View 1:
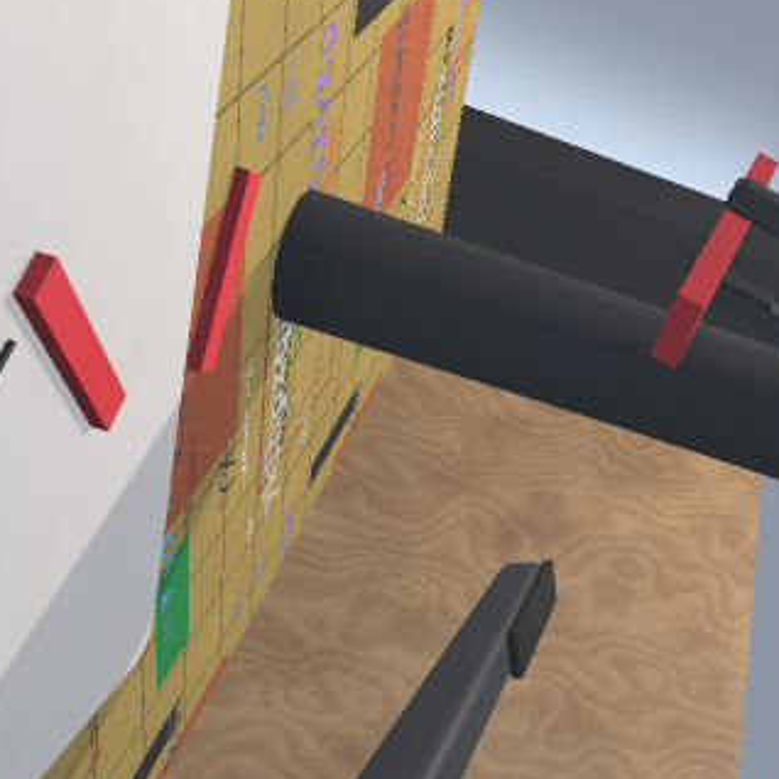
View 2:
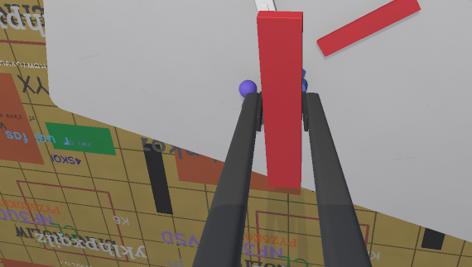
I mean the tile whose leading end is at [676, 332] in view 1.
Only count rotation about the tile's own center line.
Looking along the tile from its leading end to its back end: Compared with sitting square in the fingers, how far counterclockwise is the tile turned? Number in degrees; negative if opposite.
6
